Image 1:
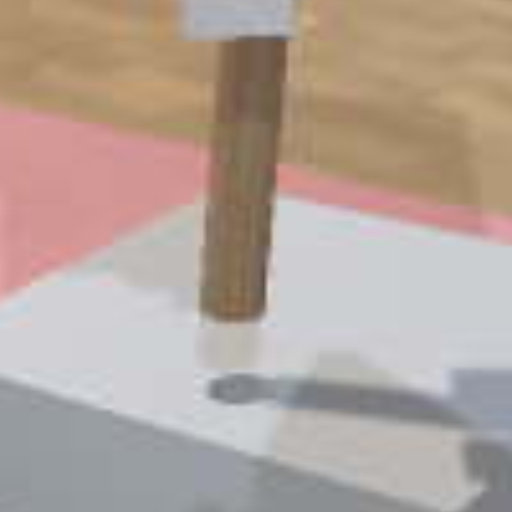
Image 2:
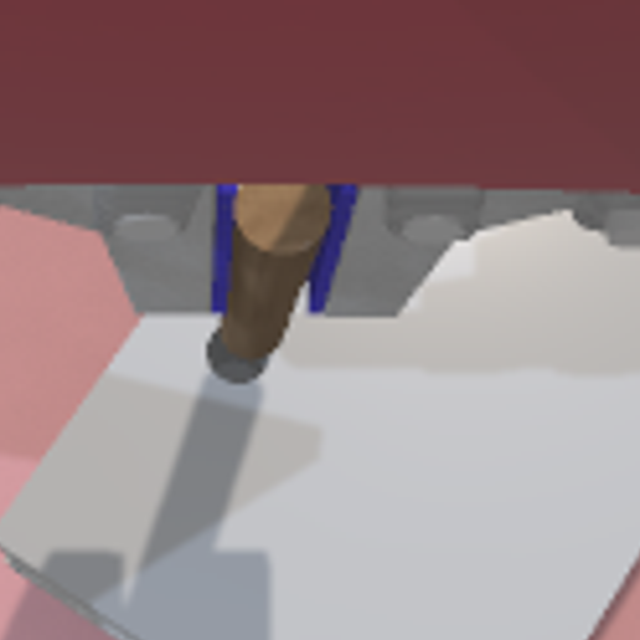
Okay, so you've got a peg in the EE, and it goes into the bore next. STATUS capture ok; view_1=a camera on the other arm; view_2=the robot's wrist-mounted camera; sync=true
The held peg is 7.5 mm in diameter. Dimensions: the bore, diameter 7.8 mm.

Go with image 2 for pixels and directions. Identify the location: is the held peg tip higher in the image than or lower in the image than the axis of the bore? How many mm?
higher, 0.5 mm
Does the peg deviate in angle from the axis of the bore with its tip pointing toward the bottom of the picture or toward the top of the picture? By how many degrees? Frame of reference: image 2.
up, 7 degrees
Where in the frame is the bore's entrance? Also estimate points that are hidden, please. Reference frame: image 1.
[239, 389]
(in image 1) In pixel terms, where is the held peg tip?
[232, 308]
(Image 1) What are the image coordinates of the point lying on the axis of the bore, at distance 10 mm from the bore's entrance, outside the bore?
[235, 309]
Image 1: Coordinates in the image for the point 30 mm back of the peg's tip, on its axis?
[252, 54]
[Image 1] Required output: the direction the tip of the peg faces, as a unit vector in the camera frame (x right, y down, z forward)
[-0.09, 0.90, 0.43]
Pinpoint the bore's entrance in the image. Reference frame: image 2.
[238, 352]
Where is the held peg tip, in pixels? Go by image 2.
[252, 328]
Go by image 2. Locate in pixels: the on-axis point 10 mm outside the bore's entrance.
[241, 331]
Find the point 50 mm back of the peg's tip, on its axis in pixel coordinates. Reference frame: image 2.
[274, 238]
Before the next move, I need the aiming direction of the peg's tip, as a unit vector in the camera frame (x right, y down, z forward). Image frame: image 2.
[0.00, 0.02, 1.00]
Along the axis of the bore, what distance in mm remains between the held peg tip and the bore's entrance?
9.5 mm
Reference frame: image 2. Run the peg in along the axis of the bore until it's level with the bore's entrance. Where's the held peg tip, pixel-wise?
[249, 348]
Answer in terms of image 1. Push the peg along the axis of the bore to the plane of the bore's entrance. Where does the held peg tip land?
[236, 384]
